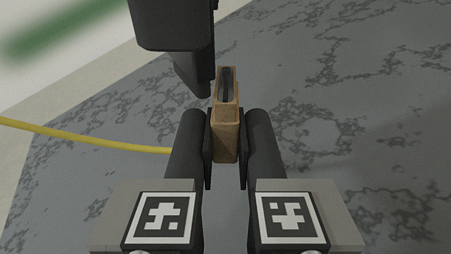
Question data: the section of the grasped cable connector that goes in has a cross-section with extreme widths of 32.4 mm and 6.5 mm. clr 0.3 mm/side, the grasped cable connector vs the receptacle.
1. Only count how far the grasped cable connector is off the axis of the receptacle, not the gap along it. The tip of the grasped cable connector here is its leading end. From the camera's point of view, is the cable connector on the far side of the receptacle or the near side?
The far side
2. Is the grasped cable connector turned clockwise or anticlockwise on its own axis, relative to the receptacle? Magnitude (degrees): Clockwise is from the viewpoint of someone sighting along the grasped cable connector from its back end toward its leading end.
30° anticlockwise
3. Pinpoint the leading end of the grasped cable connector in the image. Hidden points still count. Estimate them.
(191, 81)
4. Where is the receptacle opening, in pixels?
(225, 82)
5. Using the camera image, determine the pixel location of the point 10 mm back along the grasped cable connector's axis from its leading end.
(189, 61)
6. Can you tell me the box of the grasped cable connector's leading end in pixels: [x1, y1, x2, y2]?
[172, 66, 213, 100]
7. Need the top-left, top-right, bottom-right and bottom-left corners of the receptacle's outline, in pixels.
(219, 66), (233, 66), (233, 102), (216, 102)
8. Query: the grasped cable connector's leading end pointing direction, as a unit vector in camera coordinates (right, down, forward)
[0.00, 0.77, 0.63]
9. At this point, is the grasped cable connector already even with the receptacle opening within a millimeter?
Yes
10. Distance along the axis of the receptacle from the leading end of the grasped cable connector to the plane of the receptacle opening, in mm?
0.2 mm
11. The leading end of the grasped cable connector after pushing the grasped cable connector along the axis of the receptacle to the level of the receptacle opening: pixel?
(191, 82)
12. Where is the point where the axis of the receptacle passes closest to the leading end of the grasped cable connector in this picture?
(225, 82)
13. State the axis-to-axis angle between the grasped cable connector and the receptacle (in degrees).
0
